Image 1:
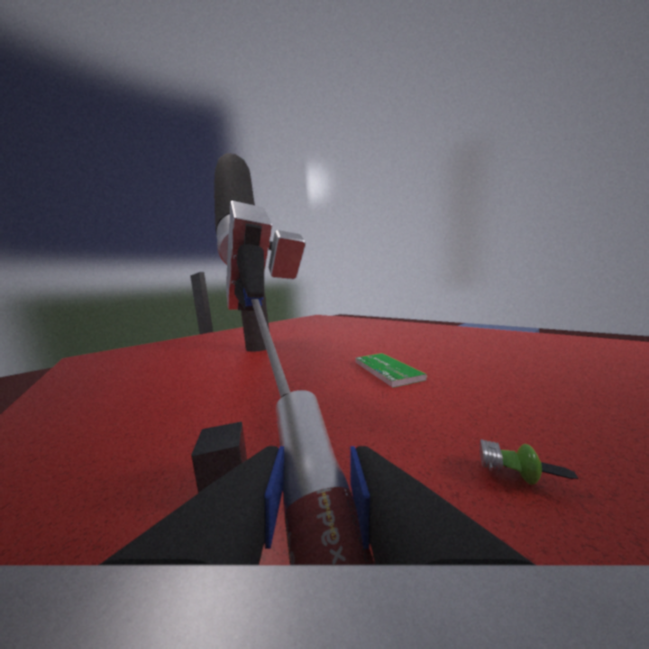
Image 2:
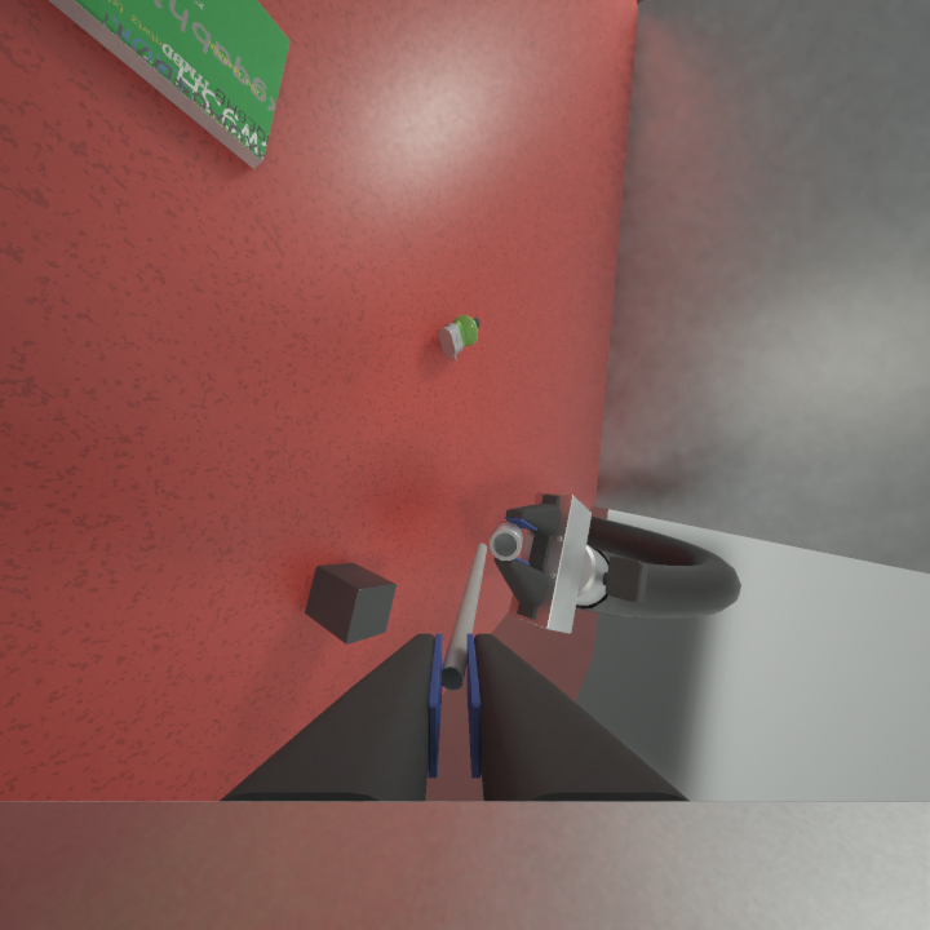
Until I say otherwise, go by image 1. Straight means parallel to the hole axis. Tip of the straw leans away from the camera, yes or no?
Yes
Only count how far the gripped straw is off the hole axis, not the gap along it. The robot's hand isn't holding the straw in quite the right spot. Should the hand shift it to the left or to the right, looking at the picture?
It should shift it to the right.
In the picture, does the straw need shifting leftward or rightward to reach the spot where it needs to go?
It needs shifting rightward.
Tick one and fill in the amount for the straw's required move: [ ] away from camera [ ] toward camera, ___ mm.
Toward camera, 13.7 mm
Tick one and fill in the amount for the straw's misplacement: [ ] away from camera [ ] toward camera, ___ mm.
Away from camera, 13.7 mm
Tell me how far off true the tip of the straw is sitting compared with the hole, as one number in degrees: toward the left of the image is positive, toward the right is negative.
-6°
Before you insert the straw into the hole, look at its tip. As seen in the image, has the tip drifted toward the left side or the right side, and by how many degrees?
The right side, 6 degrees
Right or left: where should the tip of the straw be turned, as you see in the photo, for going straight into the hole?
left
